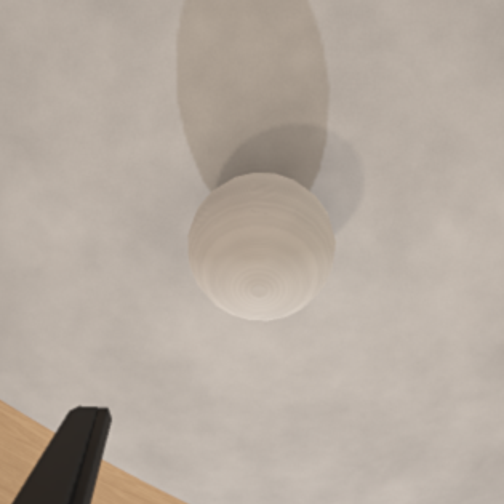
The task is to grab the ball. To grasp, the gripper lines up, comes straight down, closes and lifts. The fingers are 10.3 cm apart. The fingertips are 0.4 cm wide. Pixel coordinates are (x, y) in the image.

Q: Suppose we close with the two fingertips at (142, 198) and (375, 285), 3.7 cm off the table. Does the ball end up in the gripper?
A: Yes.
